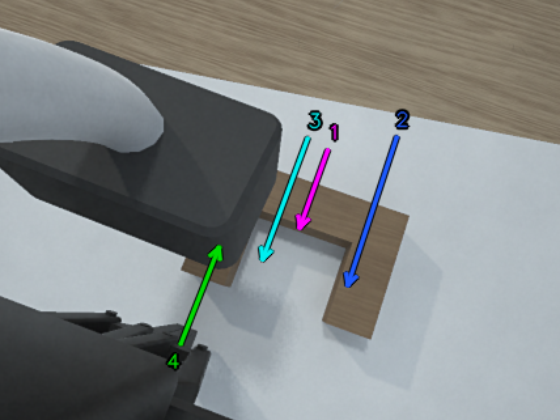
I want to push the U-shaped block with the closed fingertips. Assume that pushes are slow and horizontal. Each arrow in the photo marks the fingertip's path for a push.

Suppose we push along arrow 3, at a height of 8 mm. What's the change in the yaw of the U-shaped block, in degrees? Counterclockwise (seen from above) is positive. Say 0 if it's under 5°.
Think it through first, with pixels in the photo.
The push goes from [307, 138] to [262, 259].
In the photo, it goes mostly down.
The center of mass is at [299, 235].
The push's line passes left of the center of mass.
Pushing down, left of the center of mass, turns it counterclockwise.
Answer: 33
